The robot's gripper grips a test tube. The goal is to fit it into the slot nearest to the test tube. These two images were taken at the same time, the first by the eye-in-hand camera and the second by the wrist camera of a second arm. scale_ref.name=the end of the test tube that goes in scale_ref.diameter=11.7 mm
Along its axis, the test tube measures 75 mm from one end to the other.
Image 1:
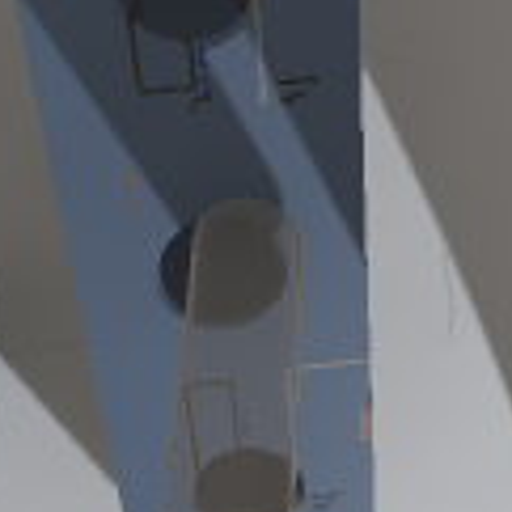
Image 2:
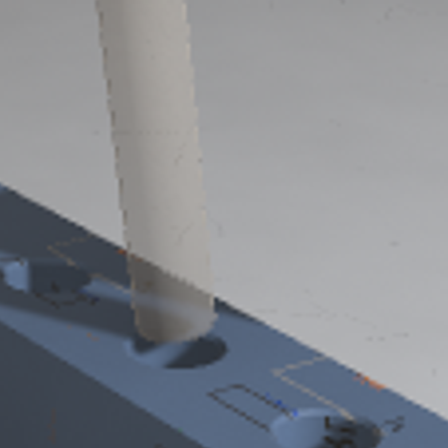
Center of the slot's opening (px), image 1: (221, 273)
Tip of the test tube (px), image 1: (247, 241)
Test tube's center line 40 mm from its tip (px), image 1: (231, 482)
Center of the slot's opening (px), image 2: (175, 347)
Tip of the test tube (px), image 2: (176, 326)
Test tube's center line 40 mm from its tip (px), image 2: (146, 54)
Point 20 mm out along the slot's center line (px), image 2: (182, 213)
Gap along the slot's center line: 0.9 mm
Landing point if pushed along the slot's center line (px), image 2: (176, 332)
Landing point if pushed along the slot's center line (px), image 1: (246, 236)

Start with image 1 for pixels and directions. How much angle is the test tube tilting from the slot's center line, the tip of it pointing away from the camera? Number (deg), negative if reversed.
4

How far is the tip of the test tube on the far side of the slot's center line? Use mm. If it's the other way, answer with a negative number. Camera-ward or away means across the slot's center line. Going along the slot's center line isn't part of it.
-4.2

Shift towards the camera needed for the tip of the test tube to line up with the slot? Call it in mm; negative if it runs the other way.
-4.2

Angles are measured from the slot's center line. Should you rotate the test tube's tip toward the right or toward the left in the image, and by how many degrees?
Toward the left, 8°

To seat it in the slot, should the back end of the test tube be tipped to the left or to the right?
right

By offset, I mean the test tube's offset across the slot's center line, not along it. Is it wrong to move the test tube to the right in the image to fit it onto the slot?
Yes

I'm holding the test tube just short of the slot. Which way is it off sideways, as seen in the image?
Right.

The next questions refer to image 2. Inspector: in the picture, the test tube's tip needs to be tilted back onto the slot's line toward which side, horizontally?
Left

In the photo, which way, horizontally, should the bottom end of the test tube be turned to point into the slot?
Left
